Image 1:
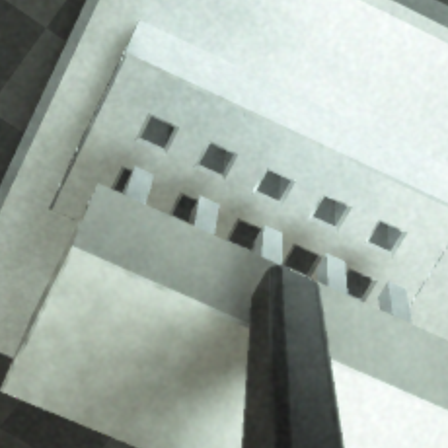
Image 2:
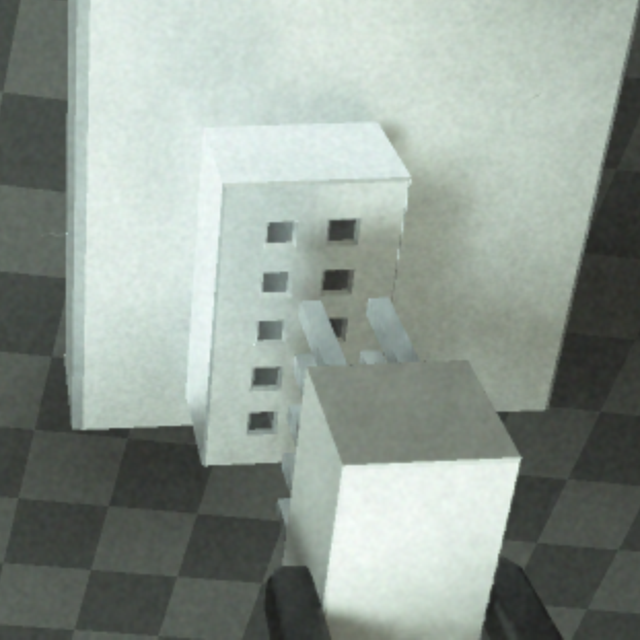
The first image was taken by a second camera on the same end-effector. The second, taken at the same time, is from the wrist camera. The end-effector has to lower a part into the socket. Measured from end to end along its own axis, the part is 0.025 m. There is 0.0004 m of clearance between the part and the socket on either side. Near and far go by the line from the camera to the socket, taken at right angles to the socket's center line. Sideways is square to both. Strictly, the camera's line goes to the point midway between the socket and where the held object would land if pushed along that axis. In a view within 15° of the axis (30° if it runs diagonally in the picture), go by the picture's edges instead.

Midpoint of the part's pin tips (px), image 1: (253, 264)
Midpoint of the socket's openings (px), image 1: (259, 212)
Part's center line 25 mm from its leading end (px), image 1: (241, 410)
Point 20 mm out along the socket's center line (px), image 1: (253, 303)
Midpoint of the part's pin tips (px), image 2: (329, 410)
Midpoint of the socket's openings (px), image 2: (301, 331)
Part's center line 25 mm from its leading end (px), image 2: (405, 612)
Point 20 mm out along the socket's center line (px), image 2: (349, 460)
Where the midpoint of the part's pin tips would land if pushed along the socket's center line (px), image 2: (301, 334)
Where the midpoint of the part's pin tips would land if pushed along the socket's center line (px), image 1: (256, 211)
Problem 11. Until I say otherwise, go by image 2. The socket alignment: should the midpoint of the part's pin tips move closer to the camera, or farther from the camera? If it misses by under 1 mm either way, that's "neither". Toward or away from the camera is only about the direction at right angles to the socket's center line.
neither
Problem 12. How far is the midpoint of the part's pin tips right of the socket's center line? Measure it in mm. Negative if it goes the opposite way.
-0.1
